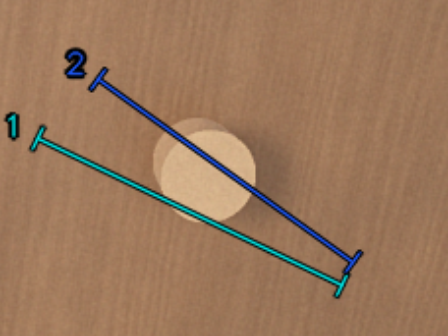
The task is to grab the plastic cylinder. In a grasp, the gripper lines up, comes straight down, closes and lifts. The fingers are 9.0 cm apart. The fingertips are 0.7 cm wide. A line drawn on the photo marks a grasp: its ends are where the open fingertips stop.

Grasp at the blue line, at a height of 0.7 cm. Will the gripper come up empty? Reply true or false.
false
